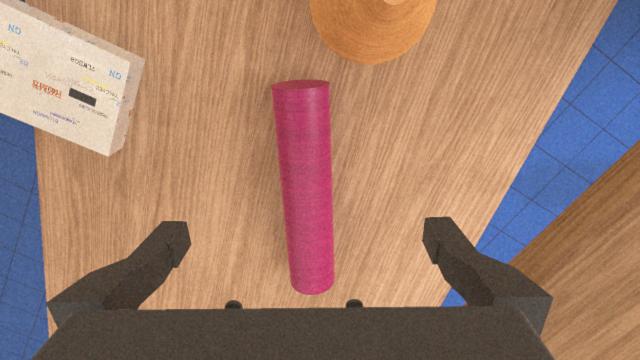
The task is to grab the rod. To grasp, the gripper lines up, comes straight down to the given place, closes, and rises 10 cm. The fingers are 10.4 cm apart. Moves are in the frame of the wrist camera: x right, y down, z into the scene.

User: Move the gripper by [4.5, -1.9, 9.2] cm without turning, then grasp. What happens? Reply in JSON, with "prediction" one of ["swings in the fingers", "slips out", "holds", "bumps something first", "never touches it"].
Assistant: {"prediction": "bumps something first"}

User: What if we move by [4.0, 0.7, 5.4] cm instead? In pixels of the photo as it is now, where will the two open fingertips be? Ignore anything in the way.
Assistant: [289, 230] and [462, 227]

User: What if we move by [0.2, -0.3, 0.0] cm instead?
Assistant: [194, 226] and [428, 222]

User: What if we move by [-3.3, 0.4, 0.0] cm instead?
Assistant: [116, 241] and [349, 238]
